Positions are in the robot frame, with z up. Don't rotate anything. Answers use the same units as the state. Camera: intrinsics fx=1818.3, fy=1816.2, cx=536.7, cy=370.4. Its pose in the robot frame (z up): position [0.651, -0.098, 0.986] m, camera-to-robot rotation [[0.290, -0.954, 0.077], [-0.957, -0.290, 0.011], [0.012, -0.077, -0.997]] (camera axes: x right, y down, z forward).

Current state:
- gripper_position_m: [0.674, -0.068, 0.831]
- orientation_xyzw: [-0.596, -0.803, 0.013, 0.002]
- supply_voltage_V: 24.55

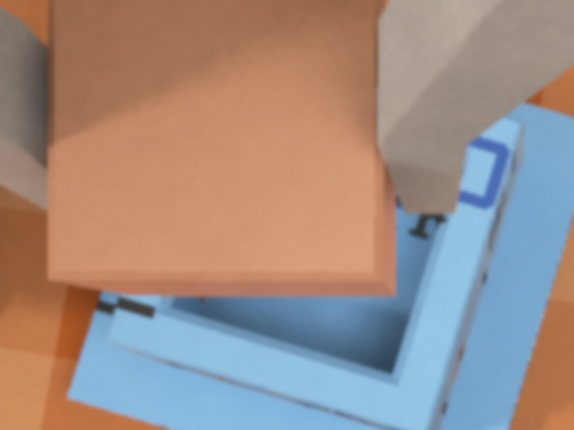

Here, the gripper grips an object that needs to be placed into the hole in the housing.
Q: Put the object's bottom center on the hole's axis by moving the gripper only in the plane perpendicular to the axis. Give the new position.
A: [0.674, -0.068, 0.831]
